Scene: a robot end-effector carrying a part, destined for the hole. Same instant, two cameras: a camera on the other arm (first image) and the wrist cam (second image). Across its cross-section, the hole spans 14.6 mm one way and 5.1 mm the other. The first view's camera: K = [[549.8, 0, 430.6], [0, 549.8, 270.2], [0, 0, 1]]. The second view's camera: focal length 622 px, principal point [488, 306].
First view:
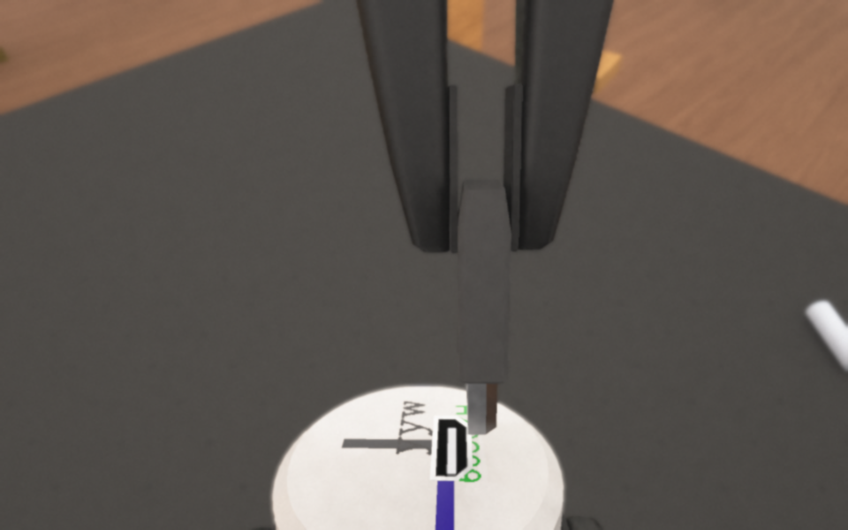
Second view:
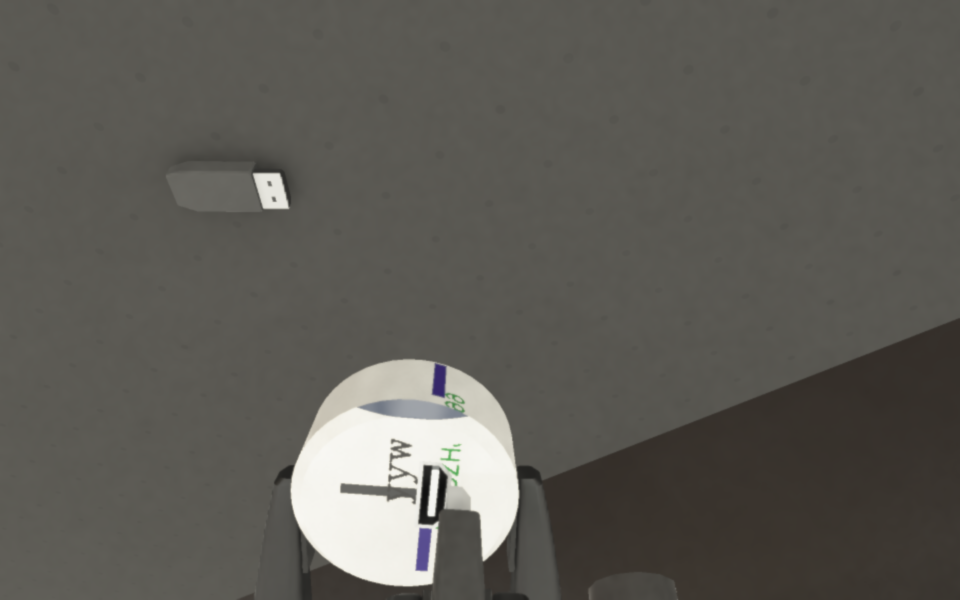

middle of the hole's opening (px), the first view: [451, 445]
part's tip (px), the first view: [480, 411]
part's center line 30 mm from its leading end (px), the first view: [482, 230]
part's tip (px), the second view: [456, 518]
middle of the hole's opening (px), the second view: [433, 495]
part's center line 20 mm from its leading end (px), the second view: [455, 591]
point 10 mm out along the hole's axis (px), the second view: [430, 530]
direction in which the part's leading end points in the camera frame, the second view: [-0.04, -0.26, 0.96]
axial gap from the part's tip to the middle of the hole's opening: 7 mm
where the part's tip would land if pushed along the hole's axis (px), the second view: [456, 496]
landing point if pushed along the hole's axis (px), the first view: [480, 444]
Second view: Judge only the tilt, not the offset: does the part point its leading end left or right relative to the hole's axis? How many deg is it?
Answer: left, 0.1°
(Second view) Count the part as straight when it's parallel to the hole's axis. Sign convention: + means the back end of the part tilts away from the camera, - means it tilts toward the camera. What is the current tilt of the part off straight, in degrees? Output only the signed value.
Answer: -5.7
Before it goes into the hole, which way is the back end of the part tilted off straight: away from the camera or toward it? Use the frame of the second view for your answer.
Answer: The back end is tilted 5.7° toward the camera.
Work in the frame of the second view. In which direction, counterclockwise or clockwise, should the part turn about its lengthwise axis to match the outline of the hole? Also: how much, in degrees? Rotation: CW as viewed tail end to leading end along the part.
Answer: clockwise, 0.1°
